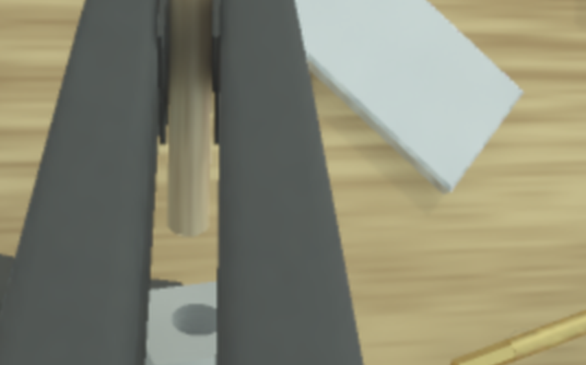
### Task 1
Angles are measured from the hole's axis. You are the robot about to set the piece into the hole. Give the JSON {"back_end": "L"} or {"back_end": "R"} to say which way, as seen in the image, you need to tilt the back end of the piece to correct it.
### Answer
{"back_end": "R"}

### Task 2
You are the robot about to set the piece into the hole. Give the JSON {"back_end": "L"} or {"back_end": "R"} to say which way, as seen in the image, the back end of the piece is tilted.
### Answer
{"back_end": "L"}

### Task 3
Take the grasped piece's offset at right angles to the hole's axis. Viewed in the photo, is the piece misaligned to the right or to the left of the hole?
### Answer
Left

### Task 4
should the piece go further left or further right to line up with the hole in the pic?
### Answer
further right

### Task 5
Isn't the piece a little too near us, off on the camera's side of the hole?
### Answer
No

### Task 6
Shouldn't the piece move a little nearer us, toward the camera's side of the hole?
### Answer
Yes

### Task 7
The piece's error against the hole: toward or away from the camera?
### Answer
Away
